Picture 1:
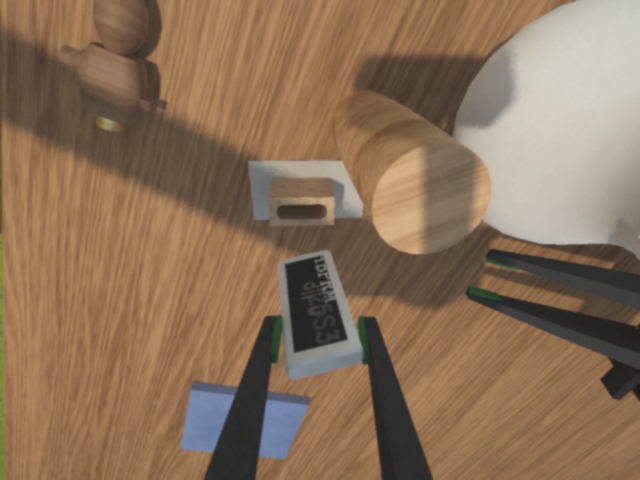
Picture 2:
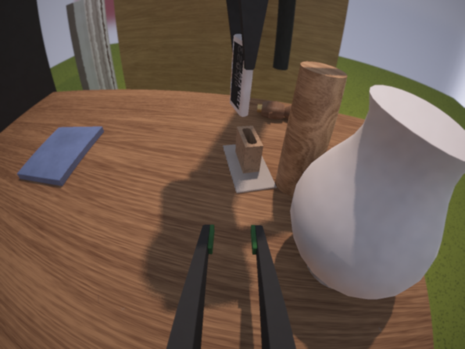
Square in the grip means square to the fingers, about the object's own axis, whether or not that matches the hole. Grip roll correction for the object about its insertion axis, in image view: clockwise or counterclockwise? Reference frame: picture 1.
clockwise
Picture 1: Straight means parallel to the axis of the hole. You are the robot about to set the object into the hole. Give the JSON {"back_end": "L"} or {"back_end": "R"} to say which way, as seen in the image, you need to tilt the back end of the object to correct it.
{"back_end": "L"}
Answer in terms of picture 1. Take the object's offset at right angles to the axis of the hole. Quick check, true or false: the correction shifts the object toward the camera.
True
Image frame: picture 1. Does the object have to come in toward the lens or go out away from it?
in
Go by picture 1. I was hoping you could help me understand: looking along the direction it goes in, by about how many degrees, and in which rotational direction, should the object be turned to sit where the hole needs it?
11° clockwise
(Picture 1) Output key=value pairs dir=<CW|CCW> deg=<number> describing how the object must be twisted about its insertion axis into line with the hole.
dir=CW deg=11
